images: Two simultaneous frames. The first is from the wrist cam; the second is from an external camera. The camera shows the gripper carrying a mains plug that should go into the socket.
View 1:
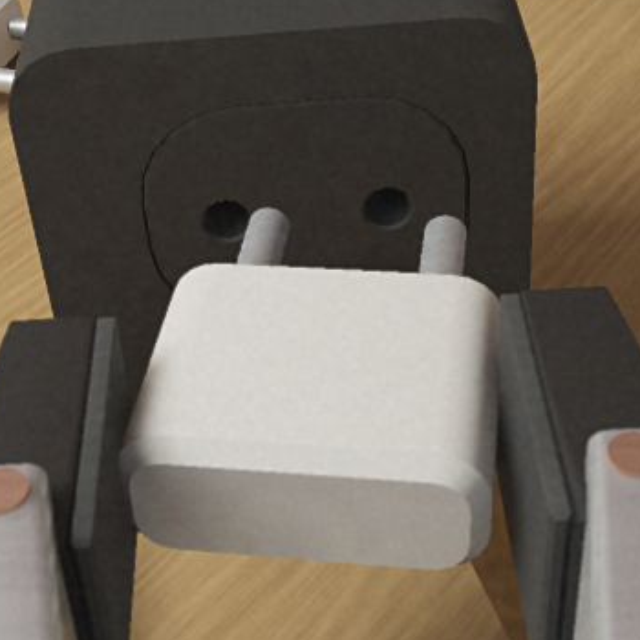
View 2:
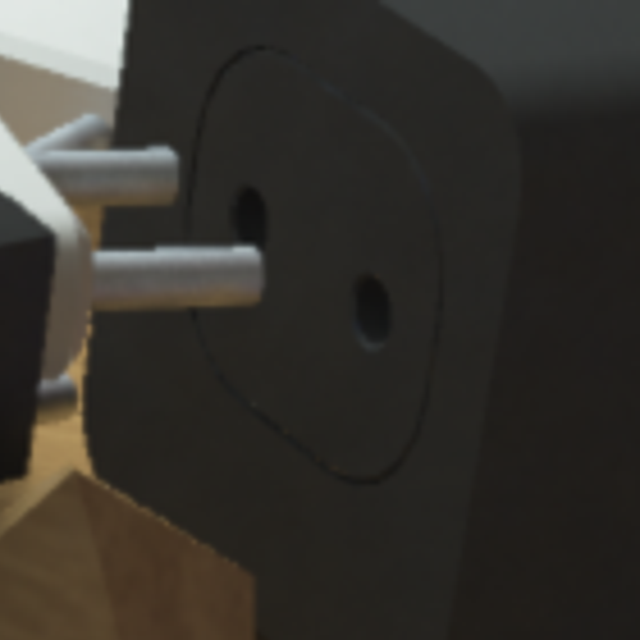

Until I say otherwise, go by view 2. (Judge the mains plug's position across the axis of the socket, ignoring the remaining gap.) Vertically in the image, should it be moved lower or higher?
Lower
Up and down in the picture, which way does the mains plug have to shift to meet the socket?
Down
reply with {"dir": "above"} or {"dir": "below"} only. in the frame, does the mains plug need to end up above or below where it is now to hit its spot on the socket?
{"dir": "below"}
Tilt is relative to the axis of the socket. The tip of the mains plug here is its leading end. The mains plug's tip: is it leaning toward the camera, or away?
toward
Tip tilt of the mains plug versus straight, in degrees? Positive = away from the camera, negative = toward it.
-9.0°
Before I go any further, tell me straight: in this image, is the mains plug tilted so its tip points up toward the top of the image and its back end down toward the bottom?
No
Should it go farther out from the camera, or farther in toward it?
Farther out from the camera, 8.0 mm.
